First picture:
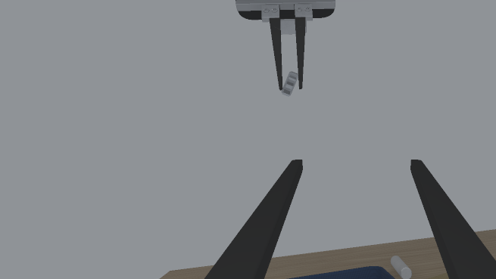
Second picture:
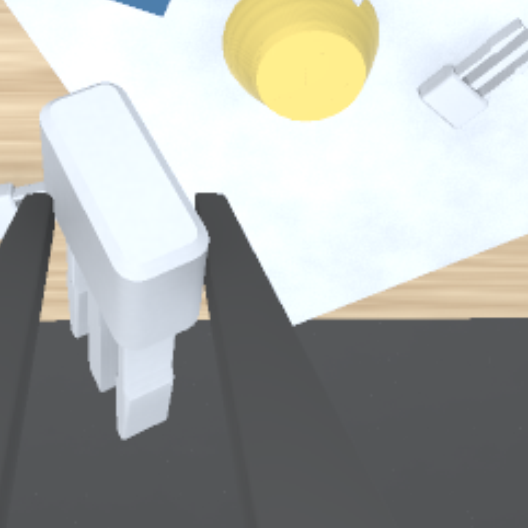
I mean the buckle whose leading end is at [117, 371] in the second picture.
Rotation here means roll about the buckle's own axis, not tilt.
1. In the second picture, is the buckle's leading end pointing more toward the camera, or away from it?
away
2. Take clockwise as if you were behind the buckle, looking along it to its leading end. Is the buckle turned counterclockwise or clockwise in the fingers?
counterclockwise
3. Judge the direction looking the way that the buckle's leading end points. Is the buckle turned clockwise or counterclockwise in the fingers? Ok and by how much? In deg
counterclockwise, 25°
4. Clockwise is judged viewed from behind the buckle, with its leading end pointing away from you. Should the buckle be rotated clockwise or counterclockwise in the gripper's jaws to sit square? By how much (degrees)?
clockwise, 25°
